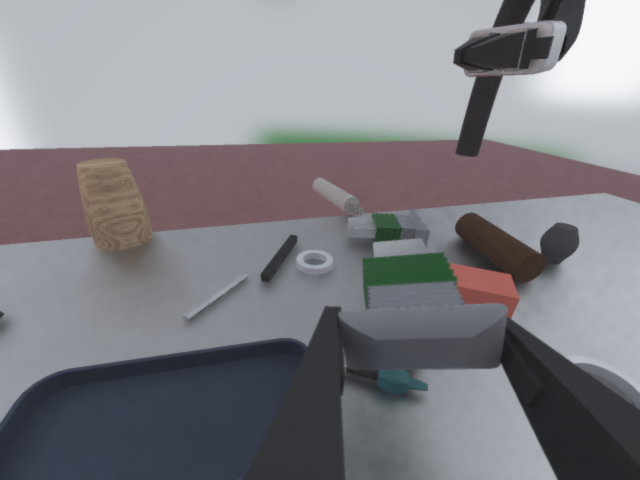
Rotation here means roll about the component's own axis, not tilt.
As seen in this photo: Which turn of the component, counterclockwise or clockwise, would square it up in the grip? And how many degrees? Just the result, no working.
Clockwise, 11 degrees
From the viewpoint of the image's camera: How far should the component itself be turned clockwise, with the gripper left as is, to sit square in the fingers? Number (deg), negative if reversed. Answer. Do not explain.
11
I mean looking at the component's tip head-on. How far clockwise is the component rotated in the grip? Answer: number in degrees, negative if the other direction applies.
11
